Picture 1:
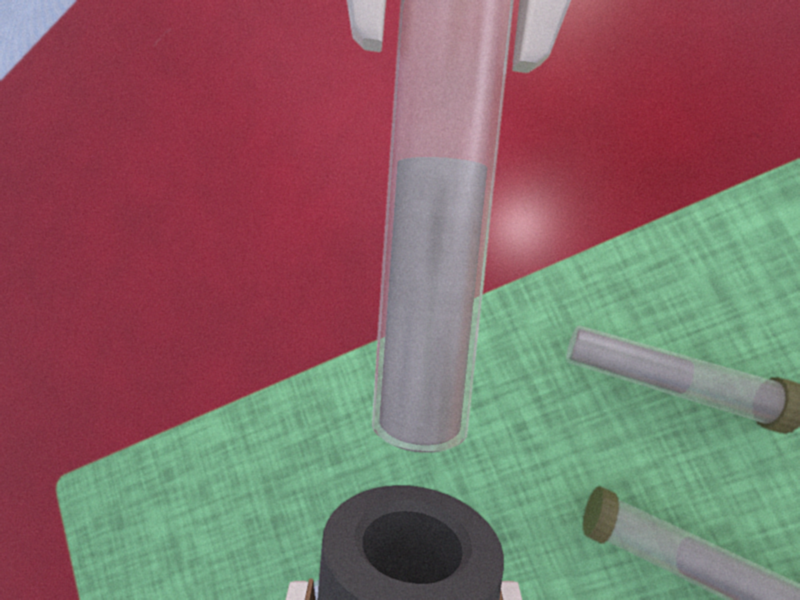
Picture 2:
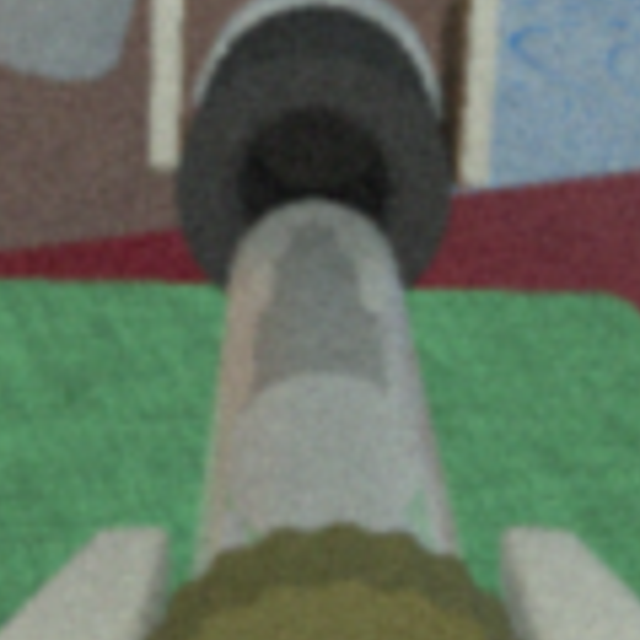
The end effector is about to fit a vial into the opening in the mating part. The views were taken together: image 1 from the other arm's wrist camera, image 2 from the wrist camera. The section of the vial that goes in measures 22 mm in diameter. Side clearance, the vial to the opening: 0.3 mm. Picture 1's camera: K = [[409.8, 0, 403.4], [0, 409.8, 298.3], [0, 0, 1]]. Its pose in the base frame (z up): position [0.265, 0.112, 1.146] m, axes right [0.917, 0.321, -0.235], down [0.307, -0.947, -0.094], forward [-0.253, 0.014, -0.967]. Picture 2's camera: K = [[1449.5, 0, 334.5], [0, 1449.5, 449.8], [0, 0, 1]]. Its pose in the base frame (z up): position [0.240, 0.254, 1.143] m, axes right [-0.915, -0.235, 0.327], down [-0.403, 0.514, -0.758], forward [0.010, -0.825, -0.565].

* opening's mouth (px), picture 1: [413, 536]
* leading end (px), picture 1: [419, 430]
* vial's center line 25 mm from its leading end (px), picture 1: [428, 324]
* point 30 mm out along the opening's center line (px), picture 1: [427, 408]
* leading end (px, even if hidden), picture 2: [314, 282]
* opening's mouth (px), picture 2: [313, 196]
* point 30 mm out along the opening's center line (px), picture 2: [310, 260]
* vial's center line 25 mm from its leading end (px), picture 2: [317, 345]
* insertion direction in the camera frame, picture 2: [0.00, -0.42, 0.91]
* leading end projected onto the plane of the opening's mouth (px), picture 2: [316, 232]
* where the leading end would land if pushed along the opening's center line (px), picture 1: [409, 520]
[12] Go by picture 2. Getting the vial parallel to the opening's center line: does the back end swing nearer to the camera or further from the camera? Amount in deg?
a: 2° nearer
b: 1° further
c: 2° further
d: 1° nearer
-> c
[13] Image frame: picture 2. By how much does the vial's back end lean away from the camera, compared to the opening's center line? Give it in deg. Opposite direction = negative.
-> -2
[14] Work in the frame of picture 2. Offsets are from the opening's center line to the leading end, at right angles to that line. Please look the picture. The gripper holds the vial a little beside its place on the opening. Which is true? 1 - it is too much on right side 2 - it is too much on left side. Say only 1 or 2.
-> 1
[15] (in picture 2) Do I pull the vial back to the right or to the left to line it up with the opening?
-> left
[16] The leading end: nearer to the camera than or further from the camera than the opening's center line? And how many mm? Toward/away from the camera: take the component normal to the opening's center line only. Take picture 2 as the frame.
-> 5.4 mm further
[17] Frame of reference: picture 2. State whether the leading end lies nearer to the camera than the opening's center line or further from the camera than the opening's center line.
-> further
